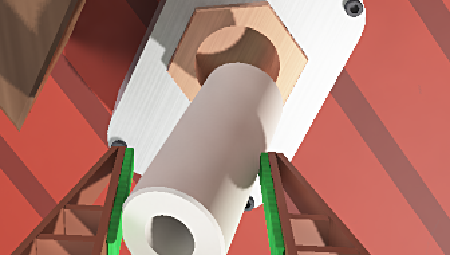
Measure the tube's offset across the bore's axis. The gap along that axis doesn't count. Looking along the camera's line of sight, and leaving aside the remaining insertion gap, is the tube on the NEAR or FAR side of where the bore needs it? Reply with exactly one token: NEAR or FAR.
FAR
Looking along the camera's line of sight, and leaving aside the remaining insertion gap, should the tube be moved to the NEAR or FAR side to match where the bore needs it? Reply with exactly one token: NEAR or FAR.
NEAR
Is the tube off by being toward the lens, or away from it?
Away from the lens, 4.3 mm.
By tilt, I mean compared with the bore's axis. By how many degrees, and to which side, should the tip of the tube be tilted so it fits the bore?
18.0° to the left
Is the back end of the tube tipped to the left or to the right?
left
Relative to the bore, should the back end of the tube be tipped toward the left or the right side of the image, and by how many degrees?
Toward the right side, 18.0 degrees
